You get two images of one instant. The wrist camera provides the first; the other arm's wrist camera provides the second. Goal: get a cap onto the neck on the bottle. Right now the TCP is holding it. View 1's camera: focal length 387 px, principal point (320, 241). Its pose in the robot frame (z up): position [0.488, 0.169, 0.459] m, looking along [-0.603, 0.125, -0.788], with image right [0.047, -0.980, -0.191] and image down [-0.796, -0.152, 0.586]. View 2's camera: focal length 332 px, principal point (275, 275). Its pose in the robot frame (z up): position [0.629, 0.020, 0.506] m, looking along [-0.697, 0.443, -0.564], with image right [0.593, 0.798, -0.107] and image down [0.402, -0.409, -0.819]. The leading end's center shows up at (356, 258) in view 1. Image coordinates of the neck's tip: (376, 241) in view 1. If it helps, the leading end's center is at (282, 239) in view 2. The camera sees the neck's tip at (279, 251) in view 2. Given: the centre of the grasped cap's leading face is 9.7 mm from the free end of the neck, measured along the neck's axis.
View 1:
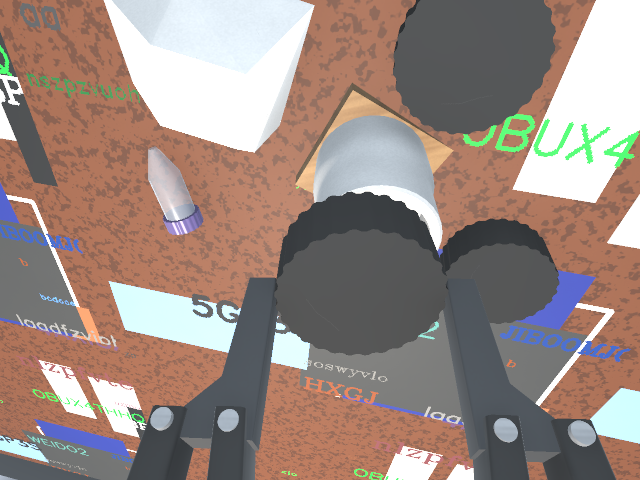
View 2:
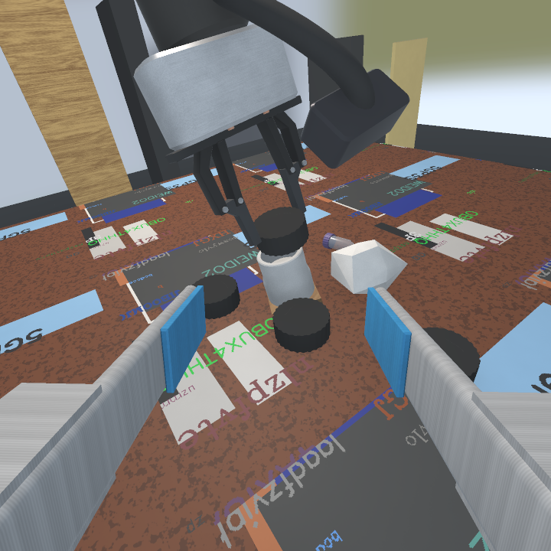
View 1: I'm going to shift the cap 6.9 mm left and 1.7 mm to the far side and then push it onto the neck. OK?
Not yet. That move goes the wrong way. Swing the cap's rear end 3 degrees left and 5 degrees to the far side, pivoting on its leading end. Move the cap 6.9 mm right and 1.7 mm to the far side. Then slide it straight on.
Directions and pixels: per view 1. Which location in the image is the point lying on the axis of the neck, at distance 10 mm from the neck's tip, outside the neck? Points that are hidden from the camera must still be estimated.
(378, 261)
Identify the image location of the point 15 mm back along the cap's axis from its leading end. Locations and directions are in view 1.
(359, 290)
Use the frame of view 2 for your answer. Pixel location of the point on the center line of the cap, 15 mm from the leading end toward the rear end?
(279, 225)
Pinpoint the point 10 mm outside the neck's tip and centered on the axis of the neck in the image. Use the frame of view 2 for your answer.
(276, 242)
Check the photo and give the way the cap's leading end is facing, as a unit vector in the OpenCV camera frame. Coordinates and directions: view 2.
[0.24, 0.72, 0.65]
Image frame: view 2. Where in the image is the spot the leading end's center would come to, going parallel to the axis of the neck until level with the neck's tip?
(285, 248)
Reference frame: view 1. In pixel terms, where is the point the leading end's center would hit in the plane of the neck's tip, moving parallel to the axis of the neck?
(355, 238)
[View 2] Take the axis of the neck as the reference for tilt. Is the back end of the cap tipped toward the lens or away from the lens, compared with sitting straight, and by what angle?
Toward the lens, 6°
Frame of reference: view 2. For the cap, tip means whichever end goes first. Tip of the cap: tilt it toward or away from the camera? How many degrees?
Toward, 6°
